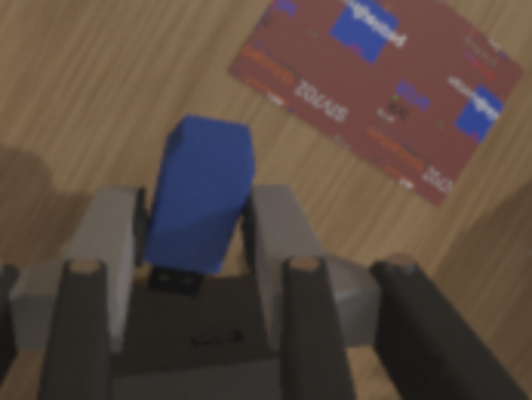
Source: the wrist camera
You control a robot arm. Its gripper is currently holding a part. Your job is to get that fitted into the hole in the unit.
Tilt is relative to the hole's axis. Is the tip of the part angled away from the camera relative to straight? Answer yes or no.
yes
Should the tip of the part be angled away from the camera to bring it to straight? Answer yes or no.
no
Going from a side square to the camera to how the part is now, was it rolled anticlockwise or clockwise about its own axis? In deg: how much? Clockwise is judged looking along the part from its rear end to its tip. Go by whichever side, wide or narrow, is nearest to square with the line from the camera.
Unclear from this view: probably between 1° anticlockwise and 29° anticlockwise. A closer look or another angle would help.
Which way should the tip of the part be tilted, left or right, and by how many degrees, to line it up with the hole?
Right, 12 degrees
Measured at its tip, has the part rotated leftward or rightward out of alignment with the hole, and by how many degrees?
Leftward, 12°
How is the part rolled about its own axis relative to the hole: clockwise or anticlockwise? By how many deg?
Can't tell exactly from this view: somewhere between 16° clockwise and 11° anticlockwise. A closer look or another angle would help.
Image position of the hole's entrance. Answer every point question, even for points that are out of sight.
(216, 337)
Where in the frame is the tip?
(172, 286)
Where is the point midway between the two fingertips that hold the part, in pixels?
(193, 208)
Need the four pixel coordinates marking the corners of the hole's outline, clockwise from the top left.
(188, 334), (239, 328), (244, 339), (192, 345)
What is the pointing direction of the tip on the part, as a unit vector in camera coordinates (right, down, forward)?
[-0.20, 0.76, 0.62]
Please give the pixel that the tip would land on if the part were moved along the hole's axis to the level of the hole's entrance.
(174, 340)
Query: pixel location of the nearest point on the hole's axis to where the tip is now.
(216, 283)
